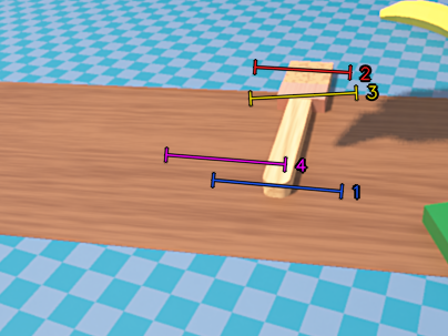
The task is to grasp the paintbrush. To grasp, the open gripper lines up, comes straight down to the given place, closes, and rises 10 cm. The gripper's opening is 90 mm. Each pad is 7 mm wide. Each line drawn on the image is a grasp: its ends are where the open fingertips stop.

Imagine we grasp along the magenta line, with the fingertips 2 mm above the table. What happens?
A finger hits the paintbrush on the way in.
